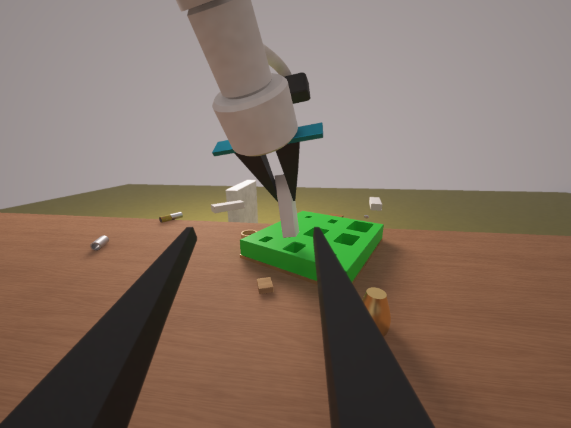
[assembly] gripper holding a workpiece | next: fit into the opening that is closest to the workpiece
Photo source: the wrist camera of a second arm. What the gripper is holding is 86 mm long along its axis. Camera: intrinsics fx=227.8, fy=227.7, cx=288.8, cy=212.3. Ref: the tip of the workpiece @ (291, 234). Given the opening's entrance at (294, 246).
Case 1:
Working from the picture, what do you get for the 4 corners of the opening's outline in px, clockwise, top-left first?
(282, 249), (294, 241), (306, 244), (295, 252)
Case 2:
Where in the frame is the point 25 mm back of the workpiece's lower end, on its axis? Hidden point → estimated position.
(289, 217)
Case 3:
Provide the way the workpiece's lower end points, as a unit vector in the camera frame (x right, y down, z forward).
[0.13, 0.98, 0.14]
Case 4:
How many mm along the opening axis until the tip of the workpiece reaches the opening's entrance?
17.3 mm
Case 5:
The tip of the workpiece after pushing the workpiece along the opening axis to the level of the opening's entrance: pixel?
(291, 245)
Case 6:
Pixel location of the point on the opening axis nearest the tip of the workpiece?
(294, 235)
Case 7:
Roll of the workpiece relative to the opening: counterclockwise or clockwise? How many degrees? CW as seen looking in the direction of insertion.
21 degrees counterclockwise
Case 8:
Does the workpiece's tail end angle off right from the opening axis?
No
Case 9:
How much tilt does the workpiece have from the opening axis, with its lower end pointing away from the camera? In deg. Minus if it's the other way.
-8
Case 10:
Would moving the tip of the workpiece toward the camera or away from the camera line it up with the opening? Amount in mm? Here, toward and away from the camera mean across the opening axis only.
Can't tell exactly from this view: probably between 11.0 mm toward and 4.0 mm away. I'd look again from closer, or from another side.
